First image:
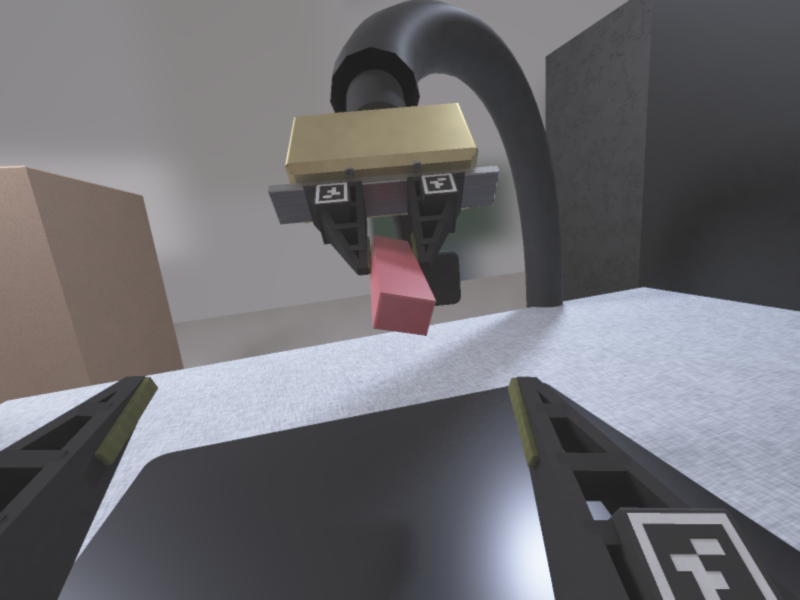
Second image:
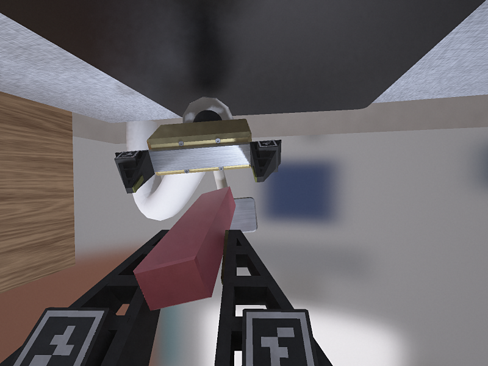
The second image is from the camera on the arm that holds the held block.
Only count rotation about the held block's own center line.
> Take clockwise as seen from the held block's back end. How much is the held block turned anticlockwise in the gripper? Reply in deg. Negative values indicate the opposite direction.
16
